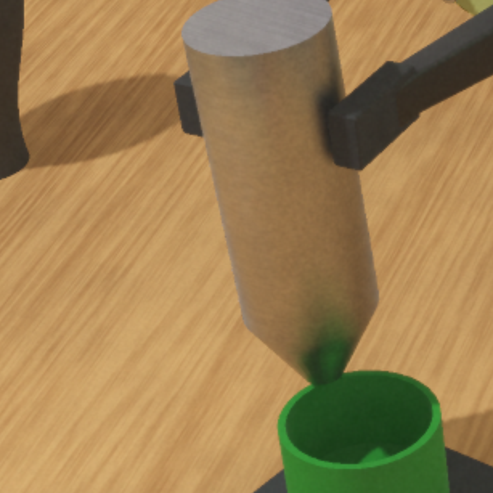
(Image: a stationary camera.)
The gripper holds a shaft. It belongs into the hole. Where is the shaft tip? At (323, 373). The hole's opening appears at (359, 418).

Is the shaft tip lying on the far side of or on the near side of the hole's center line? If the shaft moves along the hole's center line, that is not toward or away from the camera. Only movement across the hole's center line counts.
far side
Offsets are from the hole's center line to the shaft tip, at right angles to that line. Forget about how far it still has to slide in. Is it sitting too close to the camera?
No
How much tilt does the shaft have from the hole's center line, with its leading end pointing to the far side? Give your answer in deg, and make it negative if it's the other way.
-1
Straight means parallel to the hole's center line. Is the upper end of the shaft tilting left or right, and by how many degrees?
Left, 2 degrees
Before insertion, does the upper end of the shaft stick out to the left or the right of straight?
left
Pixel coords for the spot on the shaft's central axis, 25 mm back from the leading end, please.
(305, 279)
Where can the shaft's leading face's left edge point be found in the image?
(304, 376)
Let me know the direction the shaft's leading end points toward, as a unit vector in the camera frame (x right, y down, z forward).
[0.11, 0.80, 0.59]
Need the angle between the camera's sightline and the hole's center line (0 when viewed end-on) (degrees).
54
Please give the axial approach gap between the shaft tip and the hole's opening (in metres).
0.0024
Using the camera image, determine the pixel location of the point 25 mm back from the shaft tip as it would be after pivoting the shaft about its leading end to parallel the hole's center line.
(310, 279)
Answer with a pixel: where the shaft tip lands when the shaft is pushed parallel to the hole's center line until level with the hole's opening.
(325, 382)
